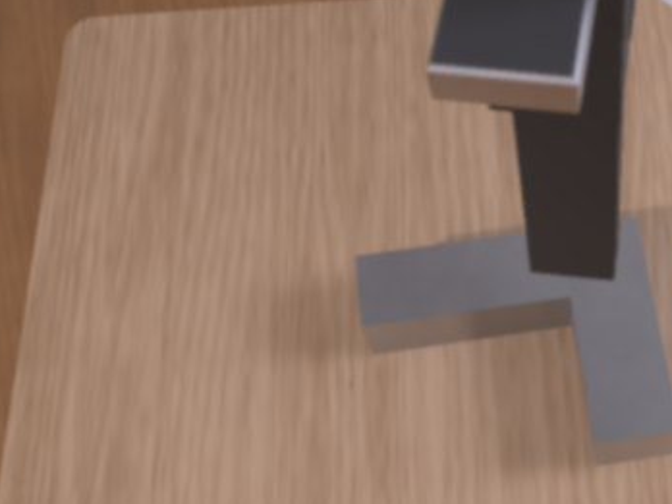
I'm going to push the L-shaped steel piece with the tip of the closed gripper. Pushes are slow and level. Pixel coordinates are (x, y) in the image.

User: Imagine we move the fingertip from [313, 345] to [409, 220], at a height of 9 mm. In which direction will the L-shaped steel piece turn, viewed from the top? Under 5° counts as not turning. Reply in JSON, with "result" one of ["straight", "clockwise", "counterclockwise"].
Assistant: {"result": "clockwise"}
